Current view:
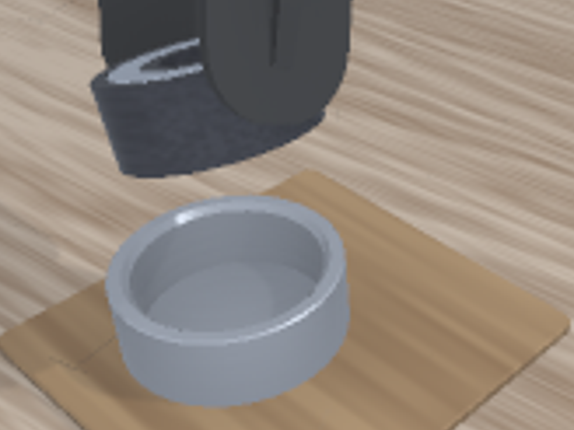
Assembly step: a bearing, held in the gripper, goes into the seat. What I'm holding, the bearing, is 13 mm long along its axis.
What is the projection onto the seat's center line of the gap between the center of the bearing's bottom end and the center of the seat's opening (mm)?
28
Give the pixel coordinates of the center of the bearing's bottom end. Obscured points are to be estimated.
(224, 137)
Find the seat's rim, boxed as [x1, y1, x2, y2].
[128, 205, 323, 326]
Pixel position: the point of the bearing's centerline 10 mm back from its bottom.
(204, 74)
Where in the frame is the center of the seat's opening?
(227, 261)
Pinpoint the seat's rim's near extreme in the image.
(236, 324)
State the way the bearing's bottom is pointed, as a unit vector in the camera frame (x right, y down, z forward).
[0.19, 0.92, 0.34]
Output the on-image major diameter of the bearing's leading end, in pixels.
214
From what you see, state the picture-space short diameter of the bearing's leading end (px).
52
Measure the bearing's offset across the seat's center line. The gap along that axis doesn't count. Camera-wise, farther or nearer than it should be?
Nearer
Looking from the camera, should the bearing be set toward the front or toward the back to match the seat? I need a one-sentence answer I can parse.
It should be set toward the back.
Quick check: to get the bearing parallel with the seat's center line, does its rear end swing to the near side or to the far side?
near side
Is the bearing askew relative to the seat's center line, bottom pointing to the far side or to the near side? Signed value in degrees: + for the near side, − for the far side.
18
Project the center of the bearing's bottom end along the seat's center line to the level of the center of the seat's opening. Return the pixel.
(245, 279)
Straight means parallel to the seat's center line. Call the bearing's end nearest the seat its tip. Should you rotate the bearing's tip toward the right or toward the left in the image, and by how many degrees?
Toward the left, 8°
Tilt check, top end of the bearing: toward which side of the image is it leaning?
Left
